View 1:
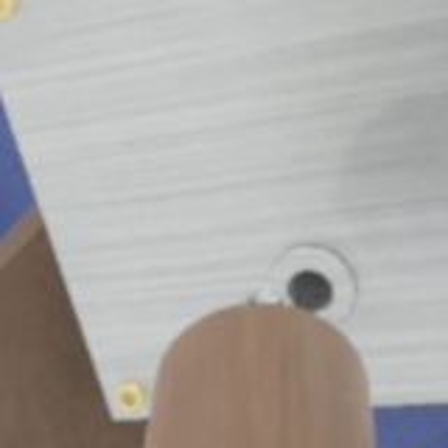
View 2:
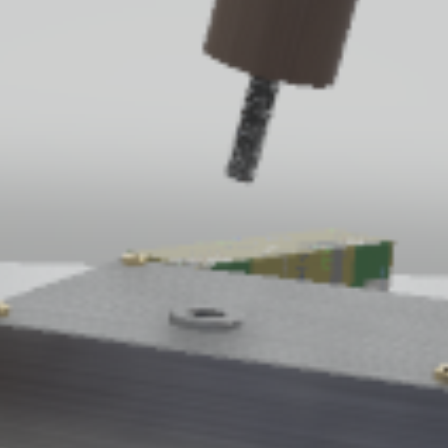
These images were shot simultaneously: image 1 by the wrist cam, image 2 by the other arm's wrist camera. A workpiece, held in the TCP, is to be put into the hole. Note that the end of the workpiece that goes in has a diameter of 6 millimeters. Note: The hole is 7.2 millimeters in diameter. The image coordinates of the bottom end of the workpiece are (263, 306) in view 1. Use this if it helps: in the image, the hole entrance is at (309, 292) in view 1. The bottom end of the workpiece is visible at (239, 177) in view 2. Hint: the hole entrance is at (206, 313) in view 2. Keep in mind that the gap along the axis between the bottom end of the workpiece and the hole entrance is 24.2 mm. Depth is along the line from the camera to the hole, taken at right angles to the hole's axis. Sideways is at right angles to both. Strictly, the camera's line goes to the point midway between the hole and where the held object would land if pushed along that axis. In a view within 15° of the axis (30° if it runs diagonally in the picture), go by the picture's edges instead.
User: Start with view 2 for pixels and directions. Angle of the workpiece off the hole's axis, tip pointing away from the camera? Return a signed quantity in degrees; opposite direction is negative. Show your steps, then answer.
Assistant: If it were straight, the workpiece would be seen about 83° from end-on
It's seen about 75° from end-on
Its tail end leans 83 - 75 = 8° toward the camera, so its tip points away from the camera
Final answer: 8

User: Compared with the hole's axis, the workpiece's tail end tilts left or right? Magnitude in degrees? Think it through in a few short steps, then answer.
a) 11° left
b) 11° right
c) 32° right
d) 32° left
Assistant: Tip at (239, 177)
20 mm back along its center line: (267, 72)
If it were straight, that would be at (246, 67)
The difference has a component of 20.7 px right
At about 5.46 px/mm, that's 20.7 / 5.46 = 3.8 mm
Its tail end leans asin(3.8 / 20) = 11° that way, so its tip points left
Final answer: b

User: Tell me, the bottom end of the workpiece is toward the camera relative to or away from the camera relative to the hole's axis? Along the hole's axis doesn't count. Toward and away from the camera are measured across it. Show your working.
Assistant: View 2: tip at (239, 177), hole at (206, 313)
View 1: tip at (263, 306), hole at (309, 292)
Let g be the gap along the axis, d the offset away from view 2's camera, and s the offset to the right in view 2
s ≈ 4.6 mm
In view 2 it looks 25.6 mm out along the axis: 0.98 g + 0.21 d = 25.6
In view 1 it looks -4.8 mm across the axis (right is positive): -0.8 d + 0.6 s = -4.8
Solving: g = 24.1 mm, d = 9.4 mm
Final answer: away

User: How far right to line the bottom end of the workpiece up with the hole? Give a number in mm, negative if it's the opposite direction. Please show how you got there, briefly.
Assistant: Tip at (239, 177), hole at (206, 313)
Gap along the axis ≈ 24.2 mm
Pushed straight in, it lands at (231, 304)
Its miss has a component of 23.9 px right
Scale that way ≈ 5.25 px/mm
Offset = 23.9 / 5.25 = 4.6 mm
Final answer: -4.6
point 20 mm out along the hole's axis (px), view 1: (278, 359)
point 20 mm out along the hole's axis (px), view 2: (213, 205)
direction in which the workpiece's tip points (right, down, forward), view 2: [-0.23, 0.86, 0.46]
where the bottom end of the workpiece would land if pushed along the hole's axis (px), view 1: (303, 227)
